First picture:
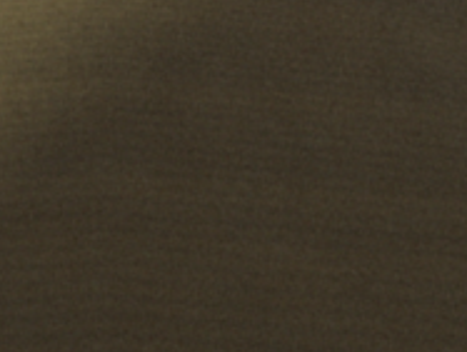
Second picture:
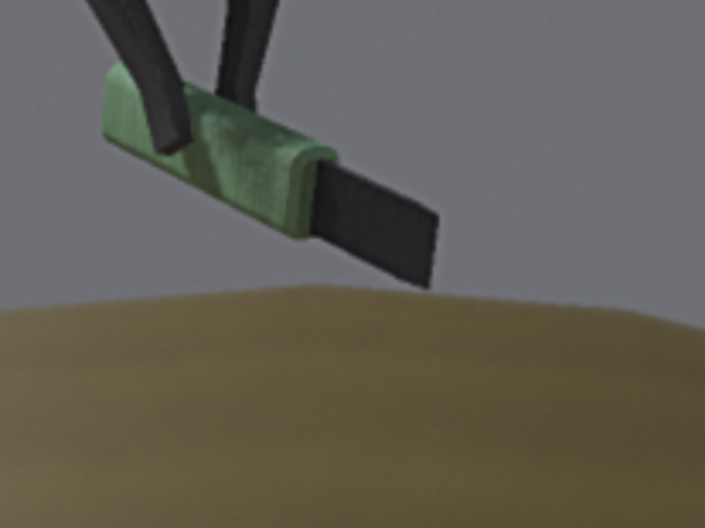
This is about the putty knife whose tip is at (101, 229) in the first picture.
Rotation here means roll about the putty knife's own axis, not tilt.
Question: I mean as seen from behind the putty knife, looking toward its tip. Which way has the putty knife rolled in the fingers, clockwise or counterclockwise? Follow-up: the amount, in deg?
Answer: Clockwise, 12°

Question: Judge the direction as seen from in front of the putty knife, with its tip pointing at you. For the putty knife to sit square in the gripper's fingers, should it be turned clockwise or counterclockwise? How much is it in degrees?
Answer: Clockwise, 12°

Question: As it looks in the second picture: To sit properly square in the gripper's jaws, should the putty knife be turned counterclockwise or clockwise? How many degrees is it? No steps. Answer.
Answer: Clockwise, 12°
